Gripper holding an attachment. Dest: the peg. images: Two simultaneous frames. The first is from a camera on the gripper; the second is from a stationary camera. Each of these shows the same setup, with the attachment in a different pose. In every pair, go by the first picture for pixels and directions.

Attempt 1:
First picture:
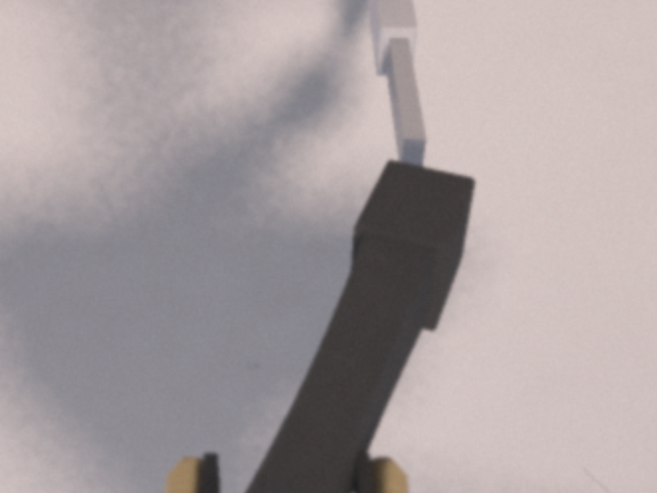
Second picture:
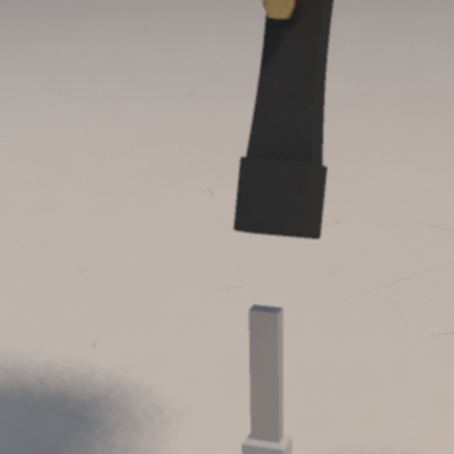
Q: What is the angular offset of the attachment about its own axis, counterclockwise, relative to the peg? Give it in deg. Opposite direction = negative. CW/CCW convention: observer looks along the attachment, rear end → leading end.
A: +0.5

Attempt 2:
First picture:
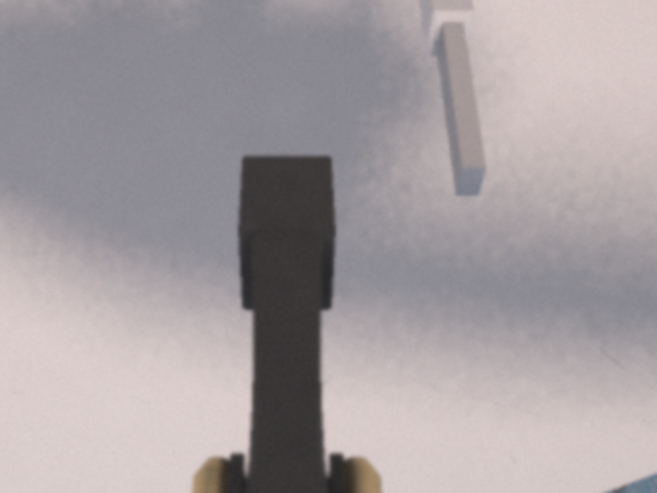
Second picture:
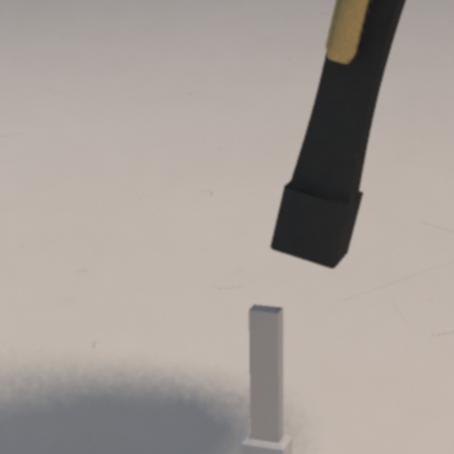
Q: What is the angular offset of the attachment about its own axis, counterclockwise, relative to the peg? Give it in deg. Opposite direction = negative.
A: 0.0
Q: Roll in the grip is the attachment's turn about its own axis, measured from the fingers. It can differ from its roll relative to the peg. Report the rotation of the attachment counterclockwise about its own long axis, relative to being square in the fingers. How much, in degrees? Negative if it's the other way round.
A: 0.0

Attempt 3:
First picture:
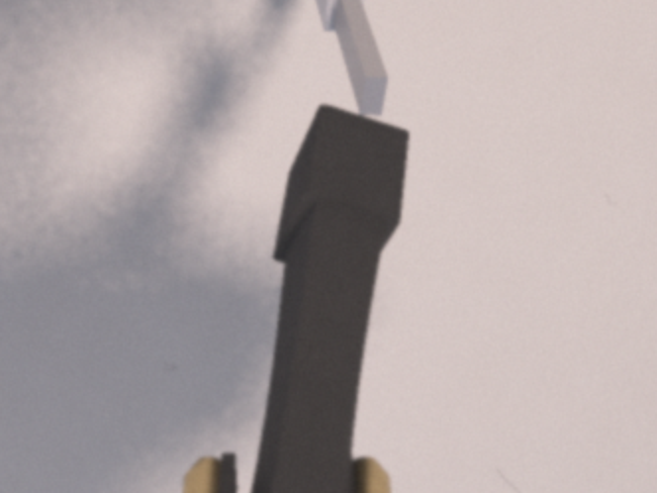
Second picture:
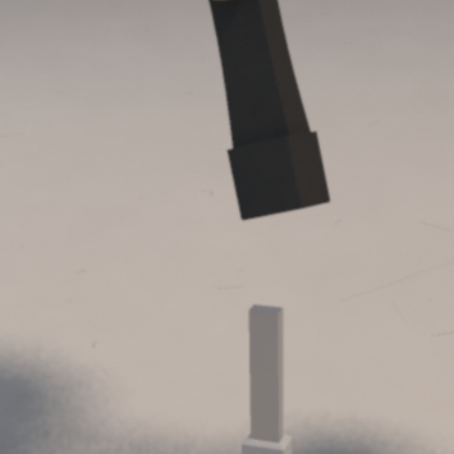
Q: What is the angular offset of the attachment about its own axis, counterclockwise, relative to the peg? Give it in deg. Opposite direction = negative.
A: -11.6
